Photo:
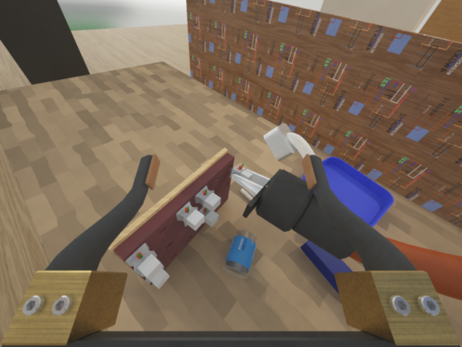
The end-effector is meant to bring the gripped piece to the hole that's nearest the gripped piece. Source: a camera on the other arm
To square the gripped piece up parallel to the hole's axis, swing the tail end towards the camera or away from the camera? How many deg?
Can't tell exactly from this view: somewhere between 17.0° towards and 15.0° away. I'd look again from closer, or from another side.
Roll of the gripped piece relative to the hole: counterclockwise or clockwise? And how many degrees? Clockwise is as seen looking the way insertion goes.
Hard to tell from this view: probably between 61.0° clockwise and 3.0° clockwise. I'd look again from closer, or from another side.
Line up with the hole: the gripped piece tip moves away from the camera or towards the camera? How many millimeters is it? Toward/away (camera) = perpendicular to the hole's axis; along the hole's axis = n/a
Unclear from this view: probably between 5 mm towards and 15 mm away. I'd look again from closer, or from another side.
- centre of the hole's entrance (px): (229, 167)
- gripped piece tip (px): (231, 169)
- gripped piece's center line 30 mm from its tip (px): (247, 178)
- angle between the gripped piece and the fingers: 0.0°
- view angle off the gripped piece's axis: 70.9°
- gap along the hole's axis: 5 mm
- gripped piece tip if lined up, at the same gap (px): (231, 169)
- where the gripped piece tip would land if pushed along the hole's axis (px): (229, 167)
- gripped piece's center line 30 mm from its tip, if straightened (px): (247, 178)
